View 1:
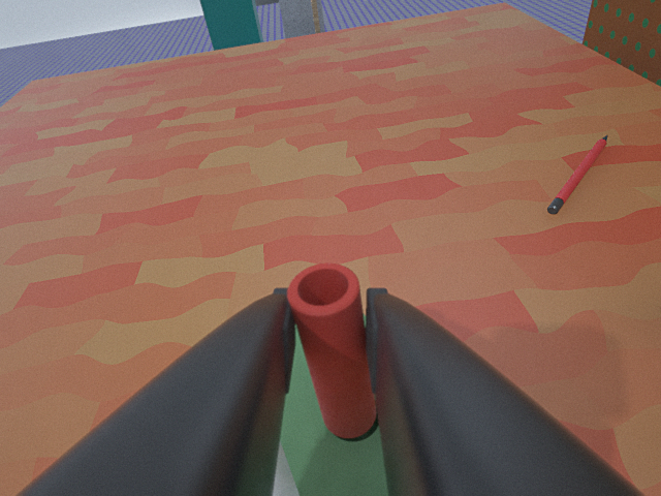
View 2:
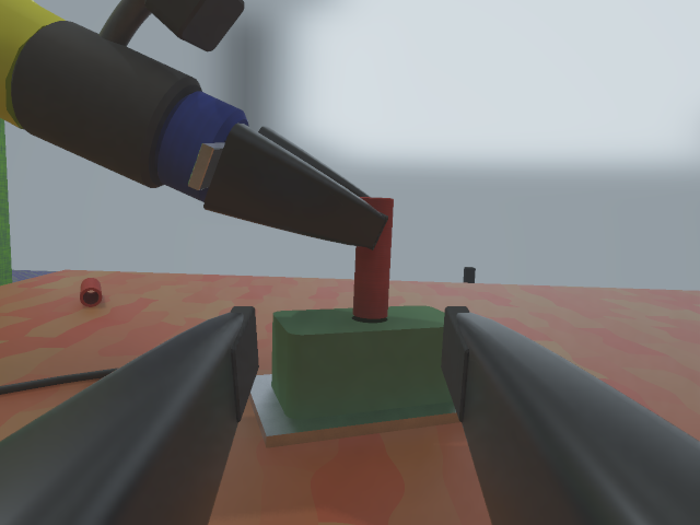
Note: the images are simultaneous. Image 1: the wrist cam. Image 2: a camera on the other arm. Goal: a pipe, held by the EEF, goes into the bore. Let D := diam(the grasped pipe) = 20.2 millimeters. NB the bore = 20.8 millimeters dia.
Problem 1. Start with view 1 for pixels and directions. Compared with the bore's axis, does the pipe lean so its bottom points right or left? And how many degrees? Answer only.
0°
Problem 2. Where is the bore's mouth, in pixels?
(353, 414)
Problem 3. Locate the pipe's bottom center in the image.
(349, 411)
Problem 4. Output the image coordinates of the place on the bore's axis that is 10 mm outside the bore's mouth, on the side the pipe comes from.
(350, 400)
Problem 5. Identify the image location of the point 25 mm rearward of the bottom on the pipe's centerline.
(341, 373)
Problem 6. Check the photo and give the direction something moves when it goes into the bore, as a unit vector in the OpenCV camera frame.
[0.13, 0.75, 0.65]
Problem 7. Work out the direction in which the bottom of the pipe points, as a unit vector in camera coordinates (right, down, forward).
[0.14, 0.75, 0.64]
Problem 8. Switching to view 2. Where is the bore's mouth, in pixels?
(369, 318)
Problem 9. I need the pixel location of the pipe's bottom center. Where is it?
(370, 314)
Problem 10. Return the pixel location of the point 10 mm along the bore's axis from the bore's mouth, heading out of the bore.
(370, 301)
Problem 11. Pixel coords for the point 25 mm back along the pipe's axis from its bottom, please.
(372, 271)
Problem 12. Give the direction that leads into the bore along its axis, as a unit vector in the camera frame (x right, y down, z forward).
[-0.04, 0.99, 0.12]
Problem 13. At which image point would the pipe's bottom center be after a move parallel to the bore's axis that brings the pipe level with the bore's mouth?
(370, 318)
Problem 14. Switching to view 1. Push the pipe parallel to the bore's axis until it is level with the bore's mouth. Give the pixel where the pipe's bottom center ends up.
(349, 414)
